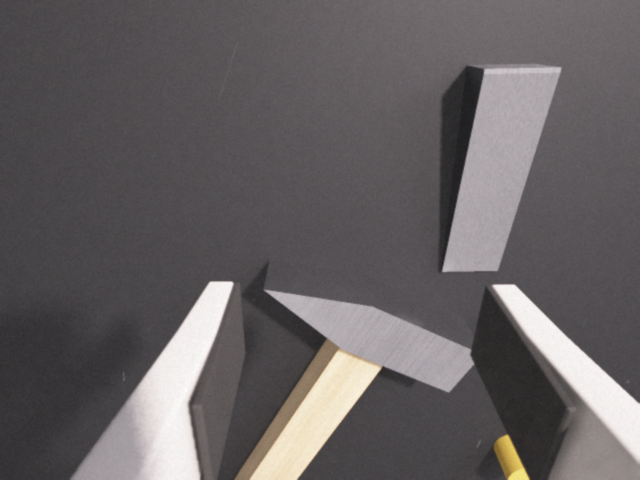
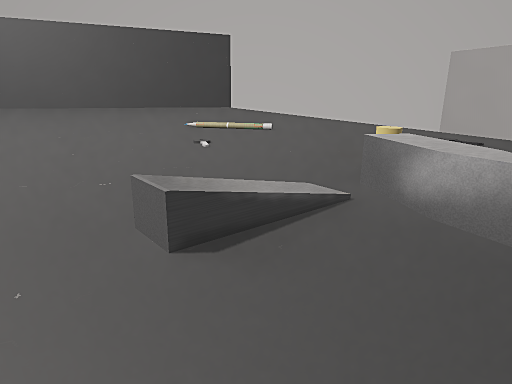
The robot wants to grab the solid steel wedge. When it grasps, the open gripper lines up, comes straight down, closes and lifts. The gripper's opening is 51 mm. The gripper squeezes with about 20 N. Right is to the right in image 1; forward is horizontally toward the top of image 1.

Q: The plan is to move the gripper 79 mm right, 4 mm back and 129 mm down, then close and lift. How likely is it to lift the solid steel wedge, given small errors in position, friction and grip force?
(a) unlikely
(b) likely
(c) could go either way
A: b

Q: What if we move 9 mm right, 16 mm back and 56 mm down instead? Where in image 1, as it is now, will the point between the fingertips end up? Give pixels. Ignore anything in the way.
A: [369, 259]

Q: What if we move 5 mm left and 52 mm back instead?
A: [334, 474]

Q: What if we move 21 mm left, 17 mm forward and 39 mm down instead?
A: [274, 185]

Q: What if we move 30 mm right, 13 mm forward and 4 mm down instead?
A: [502, 258]

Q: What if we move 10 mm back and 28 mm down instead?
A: [349, 289]

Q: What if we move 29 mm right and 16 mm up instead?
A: [526, 373]

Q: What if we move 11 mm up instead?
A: [365, 356]

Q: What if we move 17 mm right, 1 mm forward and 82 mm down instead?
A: [383, 189]
